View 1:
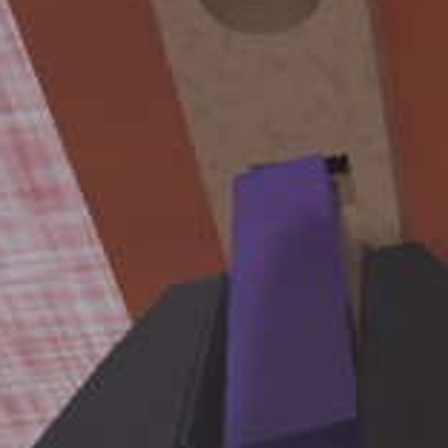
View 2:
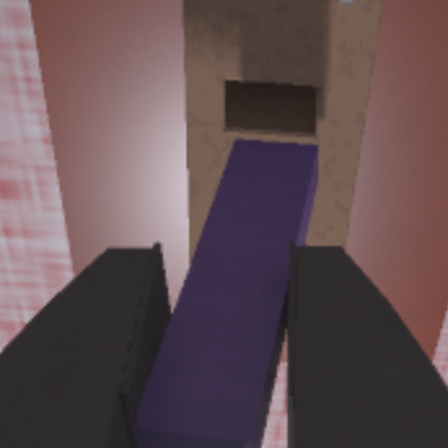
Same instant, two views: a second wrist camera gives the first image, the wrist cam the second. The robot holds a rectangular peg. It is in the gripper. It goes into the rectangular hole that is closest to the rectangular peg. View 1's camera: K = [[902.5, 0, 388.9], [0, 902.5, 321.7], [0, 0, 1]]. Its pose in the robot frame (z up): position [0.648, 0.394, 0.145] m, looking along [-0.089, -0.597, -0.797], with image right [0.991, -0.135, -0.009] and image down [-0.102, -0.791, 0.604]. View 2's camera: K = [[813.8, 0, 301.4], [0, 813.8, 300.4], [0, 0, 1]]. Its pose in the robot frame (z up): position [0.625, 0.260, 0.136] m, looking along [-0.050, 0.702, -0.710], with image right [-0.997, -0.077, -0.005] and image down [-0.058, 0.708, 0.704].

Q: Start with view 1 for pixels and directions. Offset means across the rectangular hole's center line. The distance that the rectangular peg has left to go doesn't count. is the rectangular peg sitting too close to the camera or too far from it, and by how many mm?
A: too close to the camera, 3.9 mm
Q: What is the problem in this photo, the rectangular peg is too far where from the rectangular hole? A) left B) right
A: A
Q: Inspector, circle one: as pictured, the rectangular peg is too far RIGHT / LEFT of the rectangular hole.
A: Left
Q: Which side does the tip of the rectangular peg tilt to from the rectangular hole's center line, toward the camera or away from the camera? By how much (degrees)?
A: 2.8 degrees away
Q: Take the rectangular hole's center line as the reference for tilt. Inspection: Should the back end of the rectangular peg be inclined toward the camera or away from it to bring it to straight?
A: The back end should be inclined 2.8° away from the camera.
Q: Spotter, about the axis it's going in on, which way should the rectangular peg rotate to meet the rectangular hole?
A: Clockwise
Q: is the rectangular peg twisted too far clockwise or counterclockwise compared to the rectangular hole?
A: counterclockwise
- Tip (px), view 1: (284, 184)
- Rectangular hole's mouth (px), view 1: (303, 187)
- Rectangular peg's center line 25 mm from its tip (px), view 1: (290, 279)
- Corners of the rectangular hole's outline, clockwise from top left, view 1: (250, 168), (347, 156), (356, 206), (262, 217)
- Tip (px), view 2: (277, 160)
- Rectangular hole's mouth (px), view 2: (271, 109)
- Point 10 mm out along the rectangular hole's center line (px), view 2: (269, 144)
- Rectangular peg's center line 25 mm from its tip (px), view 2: (247, 265)
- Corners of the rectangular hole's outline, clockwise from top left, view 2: (225, 81), (320, 88), (315, 135), (224, 129)
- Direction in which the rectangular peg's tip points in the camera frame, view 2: [0.14, -0.69, 0.71]
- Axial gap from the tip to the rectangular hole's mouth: 7.2 mm
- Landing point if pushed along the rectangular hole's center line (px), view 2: (278, 134)
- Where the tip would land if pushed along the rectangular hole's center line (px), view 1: (289, 161)
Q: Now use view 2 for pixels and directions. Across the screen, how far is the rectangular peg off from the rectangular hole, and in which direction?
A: 1.2 mm to the right
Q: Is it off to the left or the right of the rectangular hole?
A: right
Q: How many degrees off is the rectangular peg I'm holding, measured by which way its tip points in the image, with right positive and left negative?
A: 7.7°
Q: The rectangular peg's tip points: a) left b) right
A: b
